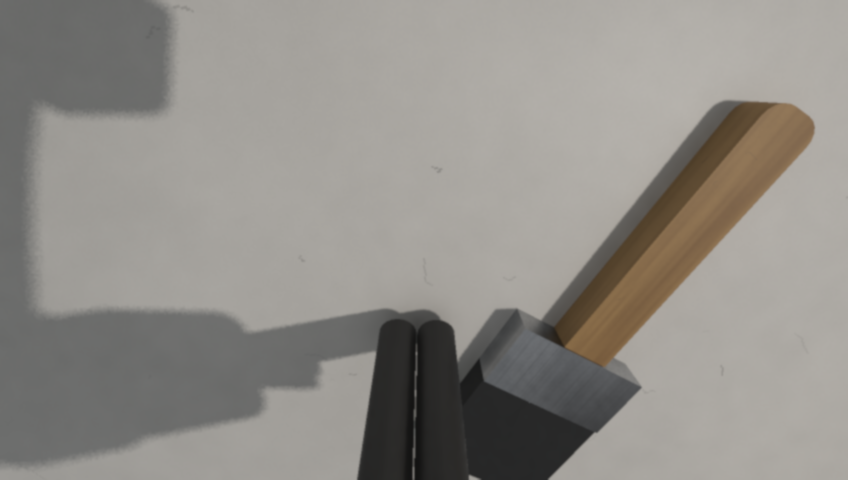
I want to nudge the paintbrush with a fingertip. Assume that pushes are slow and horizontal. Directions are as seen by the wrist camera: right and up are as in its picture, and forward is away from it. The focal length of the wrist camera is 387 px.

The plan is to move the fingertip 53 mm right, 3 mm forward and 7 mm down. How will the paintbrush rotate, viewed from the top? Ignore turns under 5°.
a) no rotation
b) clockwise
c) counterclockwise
a

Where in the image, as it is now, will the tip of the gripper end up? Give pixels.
(557, 349)
